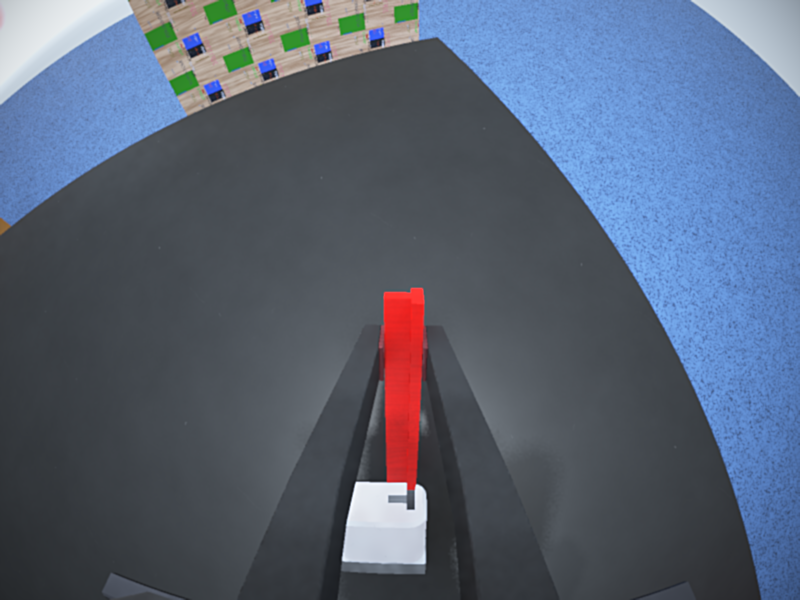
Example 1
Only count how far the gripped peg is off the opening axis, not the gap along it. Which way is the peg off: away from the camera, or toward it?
away
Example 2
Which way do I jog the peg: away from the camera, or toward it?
toward
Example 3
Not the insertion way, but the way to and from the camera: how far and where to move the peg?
1.7 mm closer to the camera
